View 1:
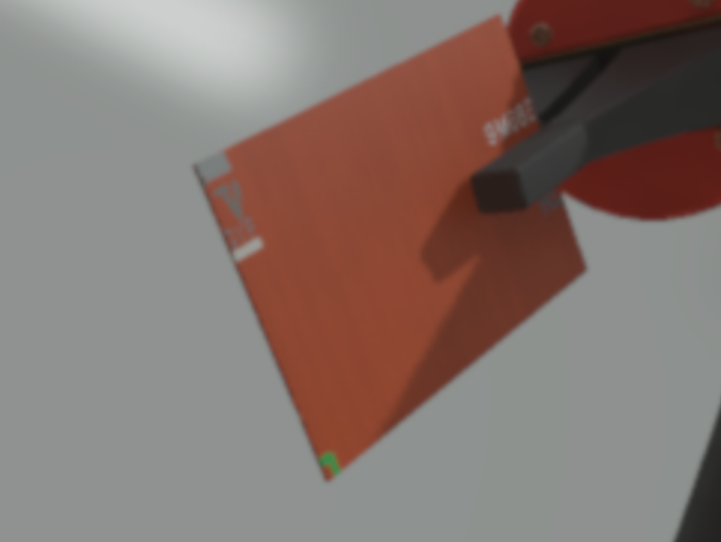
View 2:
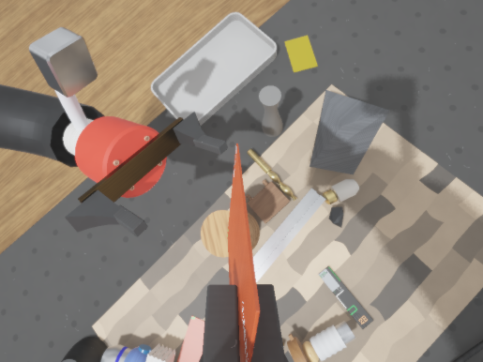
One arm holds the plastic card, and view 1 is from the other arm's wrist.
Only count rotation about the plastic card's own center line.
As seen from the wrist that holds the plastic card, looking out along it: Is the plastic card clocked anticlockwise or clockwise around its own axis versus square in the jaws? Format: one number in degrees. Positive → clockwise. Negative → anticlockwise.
7
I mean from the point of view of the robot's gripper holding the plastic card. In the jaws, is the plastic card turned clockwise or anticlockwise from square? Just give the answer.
Clockwise
